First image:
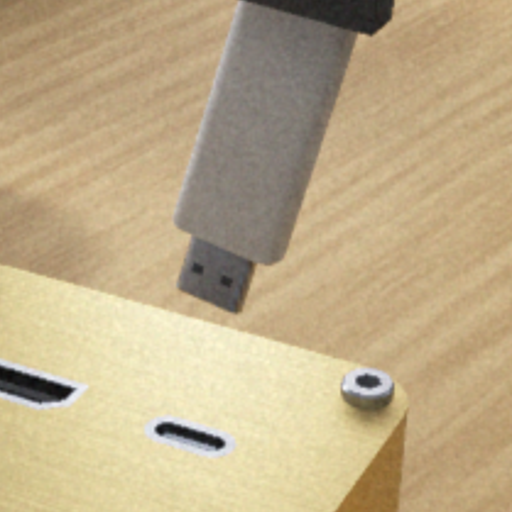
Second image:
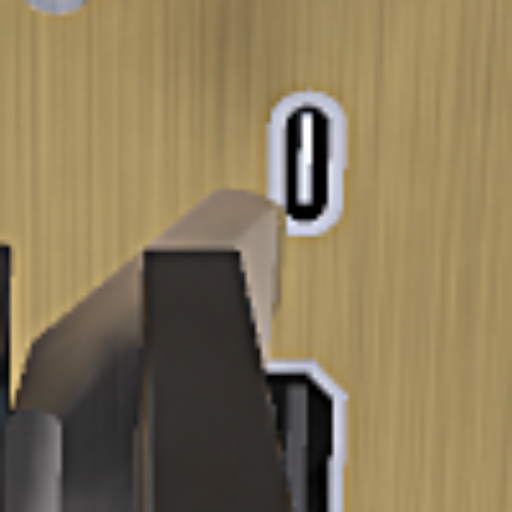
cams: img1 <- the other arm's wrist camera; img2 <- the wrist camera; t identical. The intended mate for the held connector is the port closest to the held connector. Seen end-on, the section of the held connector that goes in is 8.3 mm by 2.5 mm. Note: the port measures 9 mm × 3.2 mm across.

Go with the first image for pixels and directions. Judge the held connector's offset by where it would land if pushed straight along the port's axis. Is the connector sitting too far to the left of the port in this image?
No
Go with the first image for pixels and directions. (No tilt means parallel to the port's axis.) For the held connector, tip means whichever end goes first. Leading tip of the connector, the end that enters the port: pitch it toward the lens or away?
Away
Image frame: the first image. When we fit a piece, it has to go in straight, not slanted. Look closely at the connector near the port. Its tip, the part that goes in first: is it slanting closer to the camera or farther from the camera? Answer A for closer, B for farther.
A
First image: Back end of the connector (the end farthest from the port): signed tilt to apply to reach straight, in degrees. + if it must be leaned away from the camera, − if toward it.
-12.8°
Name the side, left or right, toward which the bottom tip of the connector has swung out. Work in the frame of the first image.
left
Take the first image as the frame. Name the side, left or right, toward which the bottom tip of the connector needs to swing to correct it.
right
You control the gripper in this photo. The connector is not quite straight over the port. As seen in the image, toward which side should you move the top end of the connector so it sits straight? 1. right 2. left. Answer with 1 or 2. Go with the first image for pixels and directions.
2
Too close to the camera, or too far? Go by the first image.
Too far.
